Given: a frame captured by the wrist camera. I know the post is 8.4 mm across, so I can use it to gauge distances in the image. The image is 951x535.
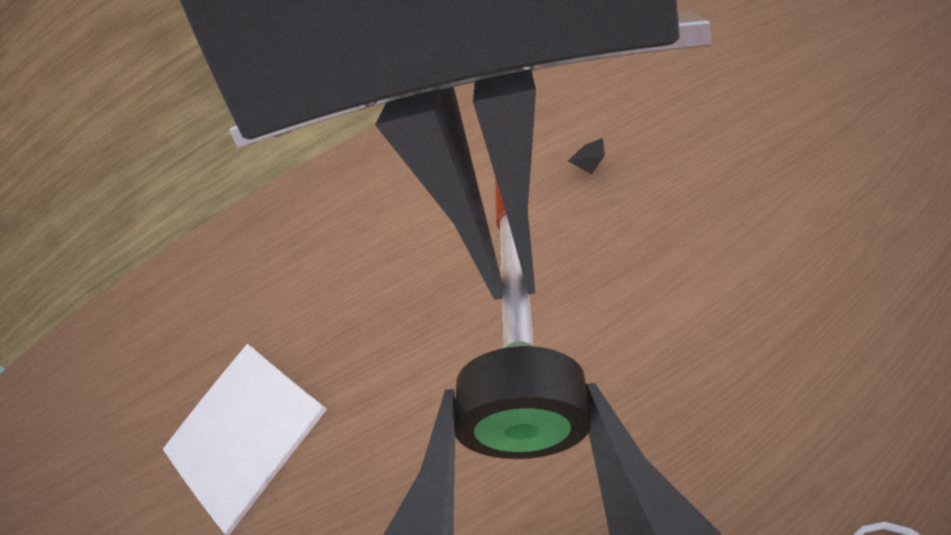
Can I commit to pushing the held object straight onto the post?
Yes. It's lined up and straight, so slide it straight on.
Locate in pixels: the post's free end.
(518, 350)
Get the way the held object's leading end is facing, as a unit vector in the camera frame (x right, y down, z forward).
[0.02, -0.69, 0.72]
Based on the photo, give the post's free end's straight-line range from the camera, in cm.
13.7 cm
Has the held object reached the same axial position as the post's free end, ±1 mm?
No
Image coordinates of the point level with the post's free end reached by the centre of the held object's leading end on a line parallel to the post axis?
(518, 350)
